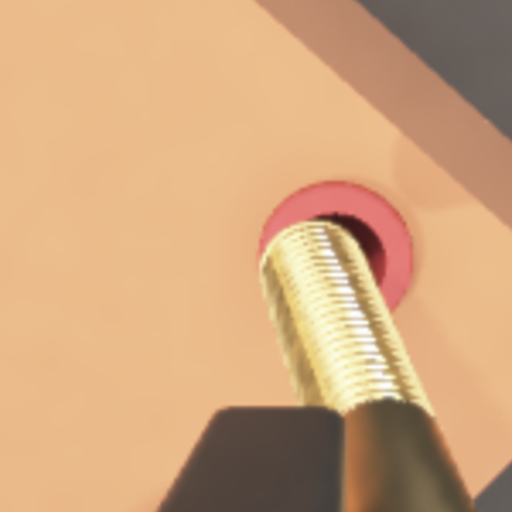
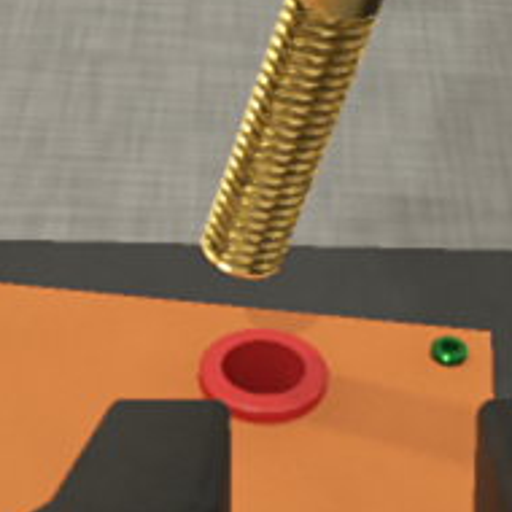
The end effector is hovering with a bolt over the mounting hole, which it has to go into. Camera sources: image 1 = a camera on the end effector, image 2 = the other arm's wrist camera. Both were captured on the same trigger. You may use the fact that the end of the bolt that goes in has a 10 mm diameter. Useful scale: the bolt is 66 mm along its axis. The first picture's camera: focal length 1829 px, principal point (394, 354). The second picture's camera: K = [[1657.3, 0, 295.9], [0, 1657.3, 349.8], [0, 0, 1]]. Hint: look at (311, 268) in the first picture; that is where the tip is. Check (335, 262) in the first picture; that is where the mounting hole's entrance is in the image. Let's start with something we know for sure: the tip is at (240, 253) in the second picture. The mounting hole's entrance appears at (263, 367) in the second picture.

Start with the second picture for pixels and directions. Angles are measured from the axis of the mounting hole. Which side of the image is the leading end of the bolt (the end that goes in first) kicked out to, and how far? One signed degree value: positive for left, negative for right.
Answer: 14°

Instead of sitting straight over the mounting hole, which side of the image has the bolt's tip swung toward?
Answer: Left

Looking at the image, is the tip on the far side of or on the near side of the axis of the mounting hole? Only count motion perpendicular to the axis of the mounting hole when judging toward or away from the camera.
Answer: far side

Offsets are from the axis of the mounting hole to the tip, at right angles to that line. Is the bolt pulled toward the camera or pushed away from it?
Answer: pushed
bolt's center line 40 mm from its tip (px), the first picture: (393, 486)
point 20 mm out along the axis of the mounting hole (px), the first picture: (328, 320)
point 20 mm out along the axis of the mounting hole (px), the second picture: (273, 235)
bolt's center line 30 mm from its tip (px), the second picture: (320, 36)
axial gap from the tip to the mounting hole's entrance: 15.7 mm
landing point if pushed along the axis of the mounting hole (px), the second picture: (234, 355)
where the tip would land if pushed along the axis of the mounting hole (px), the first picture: (317, 226)
